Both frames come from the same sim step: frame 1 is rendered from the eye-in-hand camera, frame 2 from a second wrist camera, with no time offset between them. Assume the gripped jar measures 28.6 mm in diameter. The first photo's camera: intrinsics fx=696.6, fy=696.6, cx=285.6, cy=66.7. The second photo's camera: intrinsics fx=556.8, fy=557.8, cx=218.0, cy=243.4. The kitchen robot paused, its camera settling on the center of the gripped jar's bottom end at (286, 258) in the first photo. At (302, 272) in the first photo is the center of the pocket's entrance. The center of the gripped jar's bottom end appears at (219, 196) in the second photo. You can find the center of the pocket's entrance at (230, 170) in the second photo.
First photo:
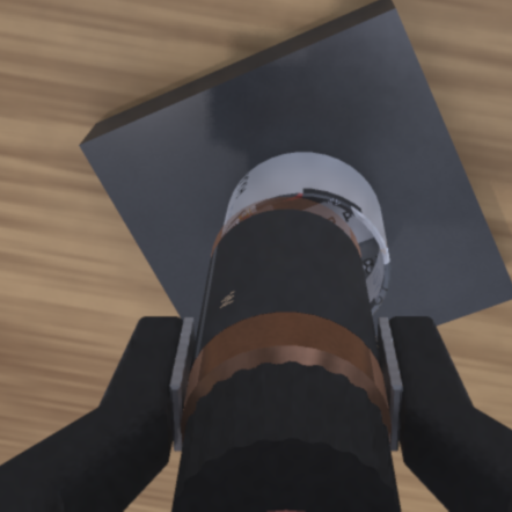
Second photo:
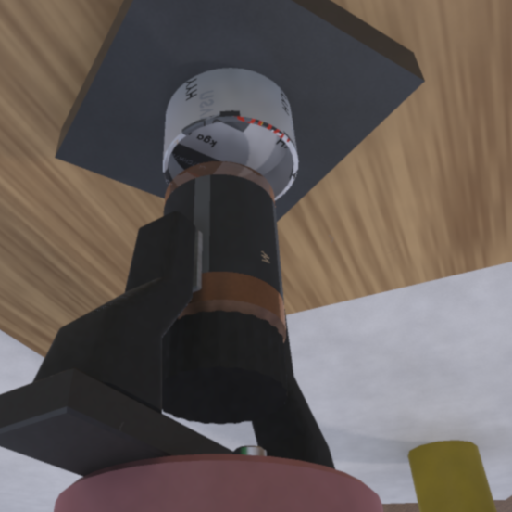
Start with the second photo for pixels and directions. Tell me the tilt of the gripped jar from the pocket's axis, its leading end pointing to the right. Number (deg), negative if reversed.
+1.0
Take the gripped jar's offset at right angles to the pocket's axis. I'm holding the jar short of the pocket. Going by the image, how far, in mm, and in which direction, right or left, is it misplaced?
3 mm, left
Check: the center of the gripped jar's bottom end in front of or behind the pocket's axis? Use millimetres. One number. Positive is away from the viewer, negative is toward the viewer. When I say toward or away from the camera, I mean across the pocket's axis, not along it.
+6
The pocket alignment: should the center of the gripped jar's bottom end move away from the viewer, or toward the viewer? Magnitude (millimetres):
Toward, 6 mm
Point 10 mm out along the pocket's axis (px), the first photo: (302, 304)
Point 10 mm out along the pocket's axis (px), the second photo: (231, 199)
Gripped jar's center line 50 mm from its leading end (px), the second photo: (219, 371)
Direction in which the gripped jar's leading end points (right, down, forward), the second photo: [0.00, -0.77, 0.64]
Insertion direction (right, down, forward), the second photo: [-0.02, -0.79, 0.61]
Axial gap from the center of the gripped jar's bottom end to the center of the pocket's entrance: 4 mm
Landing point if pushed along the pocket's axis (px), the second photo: (219, 186)
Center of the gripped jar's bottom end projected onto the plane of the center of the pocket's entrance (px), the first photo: (286, 247)
